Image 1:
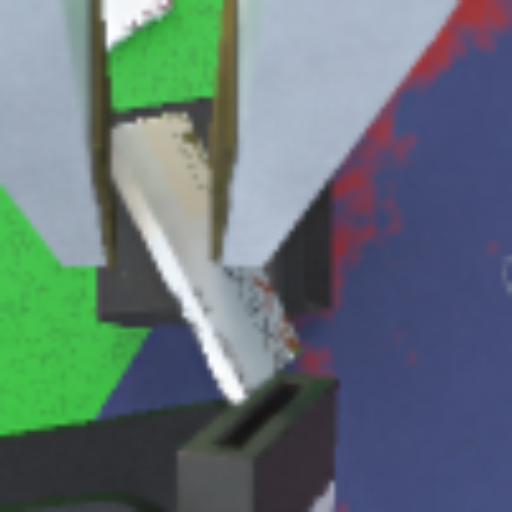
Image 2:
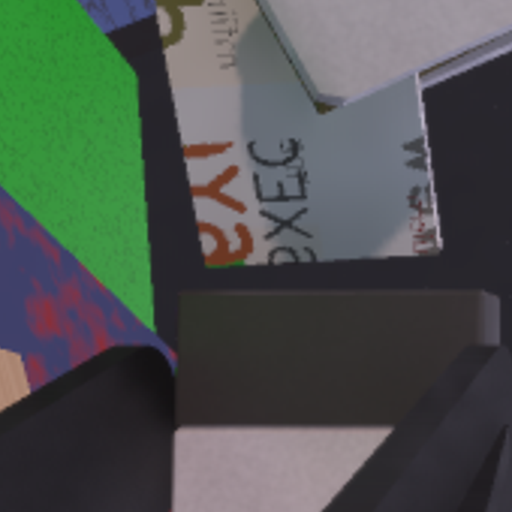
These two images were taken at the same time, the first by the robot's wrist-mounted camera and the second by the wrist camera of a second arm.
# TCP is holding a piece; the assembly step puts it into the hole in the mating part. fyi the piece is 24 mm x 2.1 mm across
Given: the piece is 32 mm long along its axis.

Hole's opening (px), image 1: [263, 411]
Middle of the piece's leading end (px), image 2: [324, 257]
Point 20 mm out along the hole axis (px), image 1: [265, 239]
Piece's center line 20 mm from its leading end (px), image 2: [295, 77]
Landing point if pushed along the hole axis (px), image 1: [268, 406]
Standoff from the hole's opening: 4 mm

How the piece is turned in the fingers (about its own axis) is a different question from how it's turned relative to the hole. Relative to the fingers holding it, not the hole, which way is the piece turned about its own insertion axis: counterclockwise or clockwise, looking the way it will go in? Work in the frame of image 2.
Clockwise

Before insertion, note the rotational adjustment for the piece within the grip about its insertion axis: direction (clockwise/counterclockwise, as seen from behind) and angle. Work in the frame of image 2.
Counterclockwise, 24°

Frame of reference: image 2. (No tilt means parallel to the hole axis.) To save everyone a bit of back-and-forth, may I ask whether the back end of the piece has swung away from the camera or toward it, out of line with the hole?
Toward

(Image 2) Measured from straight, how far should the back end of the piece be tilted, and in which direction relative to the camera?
29°, away from the camera
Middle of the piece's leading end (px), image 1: [269, 376]

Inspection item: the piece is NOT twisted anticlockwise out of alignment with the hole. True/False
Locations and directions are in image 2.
False
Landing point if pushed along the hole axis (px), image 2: [324, 293]

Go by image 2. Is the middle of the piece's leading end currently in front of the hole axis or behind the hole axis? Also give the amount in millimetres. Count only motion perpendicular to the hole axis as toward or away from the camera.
Behind, 1 mm
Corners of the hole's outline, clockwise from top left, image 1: [213, 444], [285, 379], [306, 382], [236, 447]
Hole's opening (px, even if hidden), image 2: [341, 293]
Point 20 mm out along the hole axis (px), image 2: [345, 103]

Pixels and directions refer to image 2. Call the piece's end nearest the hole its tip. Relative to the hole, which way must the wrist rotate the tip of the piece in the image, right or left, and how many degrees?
Left, 9 degrees

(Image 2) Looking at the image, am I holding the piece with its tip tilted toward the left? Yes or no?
No

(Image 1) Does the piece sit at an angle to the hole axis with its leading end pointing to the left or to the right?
Right
